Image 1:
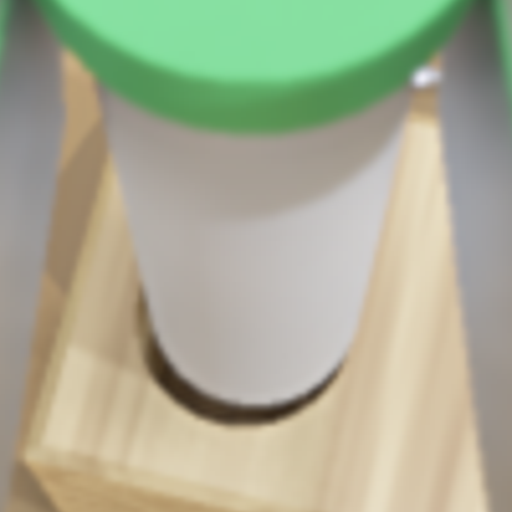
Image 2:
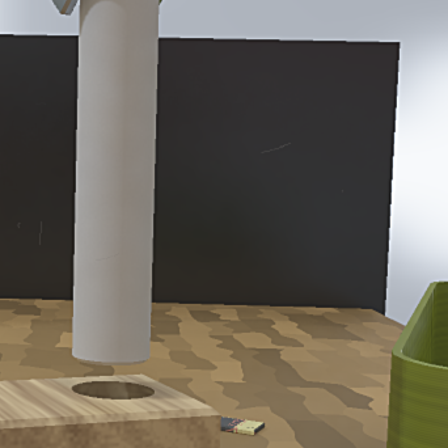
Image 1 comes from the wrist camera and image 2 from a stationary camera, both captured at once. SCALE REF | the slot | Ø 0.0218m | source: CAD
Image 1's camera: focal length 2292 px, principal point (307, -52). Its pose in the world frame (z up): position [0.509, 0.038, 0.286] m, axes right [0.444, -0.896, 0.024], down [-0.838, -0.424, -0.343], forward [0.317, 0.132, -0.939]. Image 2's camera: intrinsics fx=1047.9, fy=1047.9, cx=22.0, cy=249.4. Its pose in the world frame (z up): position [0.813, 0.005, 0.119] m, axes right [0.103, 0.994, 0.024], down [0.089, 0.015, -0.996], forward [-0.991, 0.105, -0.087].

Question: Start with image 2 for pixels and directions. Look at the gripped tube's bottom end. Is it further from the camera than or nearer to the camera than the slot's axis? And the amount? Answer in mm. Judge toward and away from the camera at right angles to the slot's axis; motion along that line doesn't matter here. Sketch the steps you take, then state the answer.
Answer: Leading end at (110, 359), slot at (112, 389)
Gap along the axis ≈ 8.2 mm
Pushed straight in, it lands at (109, 390)
Its miss has a component of 0.6 px nearer to the camera
Scale that way ≈ 0.83 px/mm
Offset = 0.6 / 0.83 = 0.7 mm
Answer: Nearer, 0.7 mm
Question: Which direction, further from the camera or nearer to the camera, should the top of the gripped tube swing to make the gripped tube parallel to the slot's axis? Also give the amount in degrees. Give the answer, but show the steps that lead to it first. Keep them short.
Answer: If it were straight, the gripped tube would be seen about 79° from end-on
It's seen about 80° from end-on
Its top leans 80 - 79 = 1° further from the camera, so its leading end points nearer to the camera
Answer: Nearer, 1°
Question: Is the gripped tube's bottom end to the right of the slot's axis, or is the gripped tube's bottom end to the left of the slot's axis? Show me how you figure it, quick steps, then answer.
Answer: Leading end at (110, 359), slot at (112, 389)
Gap along the axis ≈ 8.2 mm
Pushed straight in, it lands at (109, 390)
Its miss has a component of 3.1 px to the left
Scale that way ≈ 3.85 px/mm
Offset = 3.1 / 3.85 = 0.8 mm
Answer: Left
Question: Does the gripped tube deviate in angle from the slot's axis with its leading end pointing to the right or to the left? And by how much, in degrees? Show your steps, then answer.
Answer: Leading end at (110, 359)
50 mm back along its center line: (115, 166)
If it were straight, that would be at (116, 166)
The difference has a component of 1.5 px to the left
At about 3.92 px/mm, that's 1.5 / 3.92 = 0.4 mm
Its top leans asin(0.4 / 50) = 0° that way
Answer: 0°
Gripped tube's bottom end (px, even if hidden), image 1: (255, 300)
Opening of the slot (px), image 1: (244, 317)
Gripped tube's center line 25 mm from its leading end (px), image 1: (255, 247)
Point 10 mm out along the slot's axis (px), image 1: (244, 297)
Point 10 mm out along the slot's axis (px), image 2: (114, 352)
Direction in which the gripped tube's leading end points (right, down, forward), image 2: [-0.02, 1.00, 0.07]
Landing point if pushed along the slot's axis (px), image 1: (255, 317)
